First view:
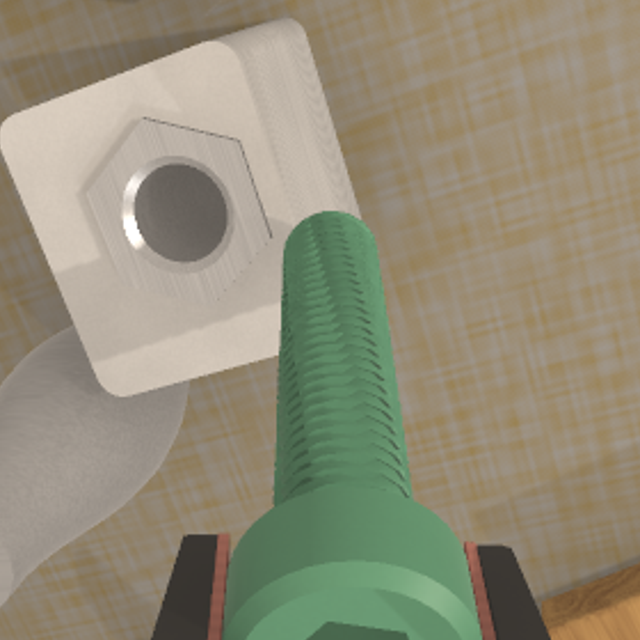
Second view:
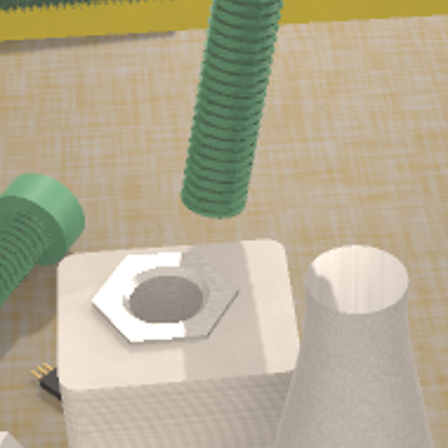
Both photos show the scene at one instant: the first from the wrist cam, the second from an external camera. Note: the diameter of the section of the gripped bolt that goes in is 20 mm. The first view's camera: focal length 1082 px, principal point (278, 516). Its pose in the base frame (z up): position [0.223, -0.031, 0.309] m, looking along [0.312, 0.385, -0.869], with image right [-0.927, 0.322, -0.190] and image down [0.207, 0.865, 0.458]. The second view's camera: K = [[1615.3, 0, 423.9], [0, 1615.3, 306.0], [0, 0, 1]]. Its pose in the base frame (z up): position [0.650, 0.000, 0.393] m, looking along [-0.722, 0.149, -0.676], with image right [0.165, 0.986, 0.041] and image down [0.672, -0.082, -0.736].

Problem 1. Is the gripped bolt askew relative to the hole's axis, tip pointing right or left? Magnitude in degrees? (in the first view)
Left, 10°
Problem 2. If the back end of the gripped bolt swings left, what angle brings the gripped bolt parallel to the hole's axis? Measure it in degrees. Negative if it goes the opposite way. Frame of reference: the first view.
10
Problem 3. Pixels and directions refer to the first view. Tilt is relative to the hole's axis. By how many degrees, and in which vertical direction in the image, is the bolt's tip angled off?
9° up
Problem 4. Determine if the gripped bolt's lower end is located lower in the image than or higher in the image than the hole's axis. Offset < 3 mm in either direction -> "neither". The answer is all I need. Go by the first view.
Lower
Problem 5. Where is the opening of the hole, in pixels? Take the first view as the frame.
(177, 216)
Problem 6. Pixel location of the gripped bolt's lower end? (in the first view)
(330, 255)
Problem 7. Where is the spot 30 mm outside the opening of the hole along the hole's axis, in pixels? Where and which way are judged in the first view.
(135, 250)
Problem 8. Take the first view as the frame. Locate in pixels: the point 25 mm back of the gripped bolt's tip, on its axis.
(333, 308)
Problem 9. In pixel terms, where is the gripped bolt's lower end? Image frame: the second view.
(212, 202)
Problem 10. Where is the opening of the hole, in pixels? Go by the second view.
(165, 294)
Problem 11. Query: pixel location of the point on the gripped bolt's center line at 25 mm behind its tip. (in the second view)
(225, 129)
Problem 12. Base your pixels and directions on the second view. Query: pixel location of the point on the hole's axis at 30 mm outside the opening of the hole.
(158, 213)
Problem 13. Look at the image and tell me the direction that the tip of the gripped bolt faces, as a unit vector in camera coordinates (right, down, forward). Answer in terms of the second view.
[-0.22, 0.81, 0.55]
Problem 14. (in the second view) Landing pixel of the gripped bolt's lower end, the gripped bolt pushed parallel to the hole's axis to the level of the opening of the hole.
(213, 221)
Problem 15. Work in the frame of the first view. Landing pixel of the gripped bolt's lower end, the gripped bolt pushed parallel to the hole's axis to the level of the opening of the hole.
(335, 246)
